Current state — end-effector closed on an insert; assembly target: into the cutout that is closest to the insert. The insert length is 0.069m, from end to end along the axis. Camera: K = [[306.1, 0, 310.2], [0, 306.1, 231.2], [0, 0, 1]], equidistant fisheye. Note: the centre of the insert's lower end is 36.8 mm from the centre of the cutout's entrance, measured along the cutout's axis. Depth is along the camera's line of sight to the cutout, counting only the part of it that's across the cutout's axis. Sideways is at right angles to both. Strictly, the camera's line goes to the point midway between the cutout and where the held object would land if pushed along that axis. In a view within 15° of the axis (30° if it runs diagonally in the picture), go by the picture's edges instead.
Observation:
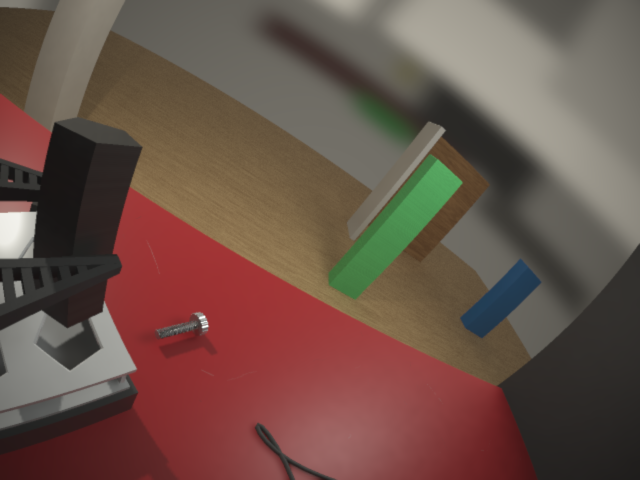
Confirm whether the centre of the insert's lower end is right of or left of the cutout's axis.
Left
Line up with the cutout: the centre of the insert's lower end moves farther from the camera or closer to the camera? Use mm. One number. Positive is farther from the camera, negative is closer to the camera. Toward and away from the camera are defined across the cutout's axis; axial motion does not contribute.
4.6
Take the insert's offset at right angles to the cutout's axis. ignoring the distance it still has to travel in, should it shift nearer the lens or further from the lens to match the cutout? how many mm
further from the lens, 4.6 mm
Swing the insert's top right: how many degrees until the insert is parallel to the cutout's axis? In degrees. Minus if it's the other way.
0.5
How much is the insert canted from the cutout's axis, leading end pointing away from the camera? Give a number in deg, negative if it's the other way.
-13.2
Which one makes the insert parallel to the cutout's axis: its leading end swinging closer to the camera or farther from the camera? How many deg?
13.2° farther
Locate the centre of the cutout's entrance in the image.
(68, 335)
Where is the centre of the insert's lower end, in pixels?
(67, 300)
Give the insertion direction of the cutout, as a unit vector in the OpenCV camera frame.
[-0.57, 0.72, 0.39]
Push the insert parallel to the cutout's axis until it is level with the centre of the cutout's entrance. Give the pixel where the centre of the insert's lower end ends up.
(66, 343)
